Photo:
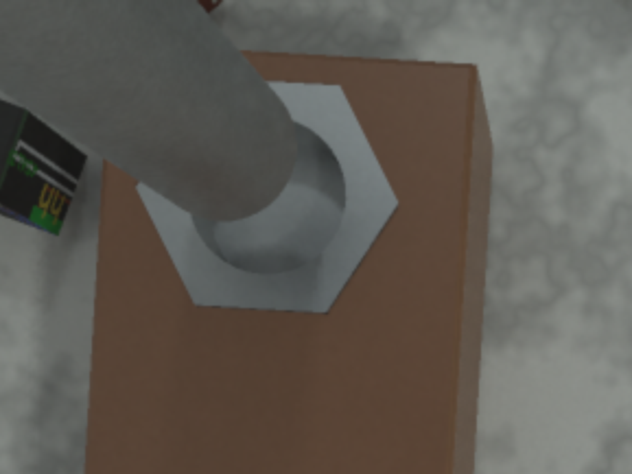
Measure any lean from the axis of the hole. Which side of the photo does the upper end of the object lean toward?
The left.
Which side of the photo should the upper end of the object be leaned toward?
The right.
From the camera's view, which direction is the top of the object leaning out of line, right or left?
Left
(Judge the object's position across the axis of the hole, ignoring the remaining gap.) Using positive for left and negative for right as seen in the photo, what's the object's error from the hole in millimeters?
+1.4 mm
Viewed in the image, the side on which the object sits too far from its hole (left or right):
Left
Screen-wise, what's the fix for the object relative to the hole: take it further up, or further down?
Take it further down on the screen.
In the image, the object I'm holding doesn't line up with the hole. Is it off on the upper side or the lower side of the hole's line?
upper
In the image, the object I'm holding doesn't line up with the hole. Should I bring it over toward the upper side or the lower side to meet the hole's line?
lower
